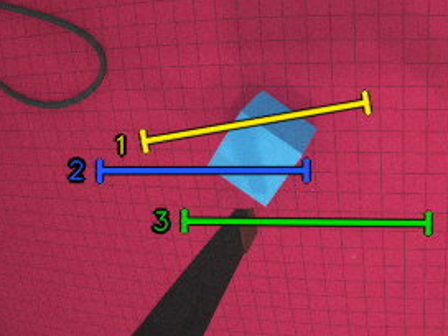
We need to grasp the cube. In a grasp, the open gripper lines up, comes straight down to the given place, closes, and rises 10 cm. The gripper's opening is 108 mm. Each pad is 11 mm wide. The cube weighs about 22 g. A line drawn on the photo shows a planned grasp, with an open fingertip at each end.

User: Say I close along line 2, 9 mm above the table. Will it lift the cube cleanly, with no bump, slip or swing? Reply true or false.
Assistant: false
